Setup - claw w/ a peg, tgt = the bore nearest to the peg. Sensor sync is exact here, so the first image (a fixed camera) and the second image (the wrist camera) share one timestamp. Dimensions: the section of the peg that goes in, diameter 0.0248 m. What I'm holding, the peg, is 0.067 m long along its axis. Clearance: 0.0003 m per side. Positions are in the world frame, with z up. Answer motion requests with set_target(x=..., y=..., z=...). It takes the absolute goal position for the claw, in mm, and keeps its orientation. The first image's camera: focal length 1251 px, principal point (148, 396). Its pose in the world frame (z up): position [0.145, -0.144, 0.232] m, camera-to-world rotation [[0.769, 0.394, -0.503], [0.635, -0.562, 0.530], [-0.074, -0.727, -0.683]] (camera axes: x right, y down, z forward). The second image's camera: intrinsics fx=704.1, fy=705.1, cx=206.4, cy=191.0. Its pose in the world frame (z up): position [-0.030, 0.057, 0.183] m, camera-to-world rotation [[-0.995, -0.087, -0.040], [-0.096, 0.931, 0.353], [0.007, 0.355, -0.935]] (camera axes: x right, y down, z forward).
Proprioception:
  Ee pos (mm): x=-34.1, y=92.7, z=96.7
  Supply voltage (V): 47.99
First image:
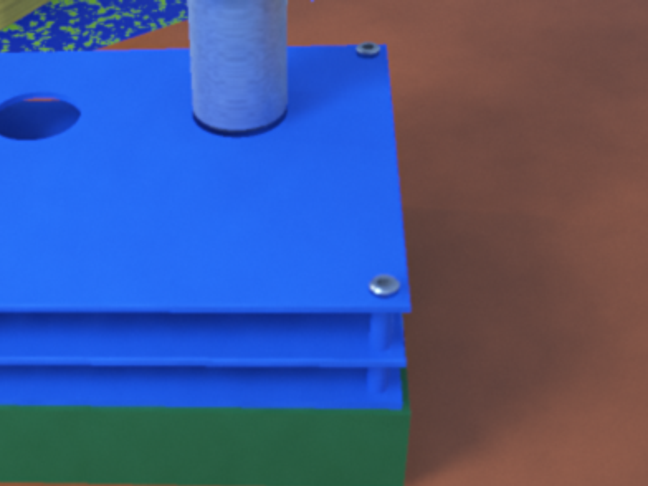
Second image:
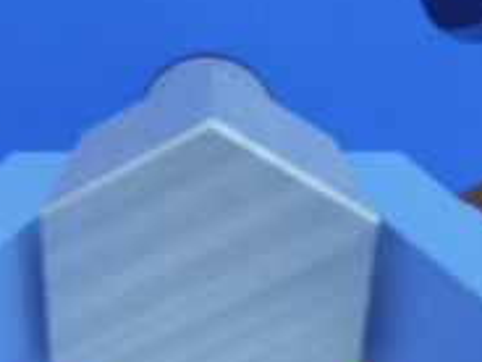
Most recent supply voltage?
47.99 V
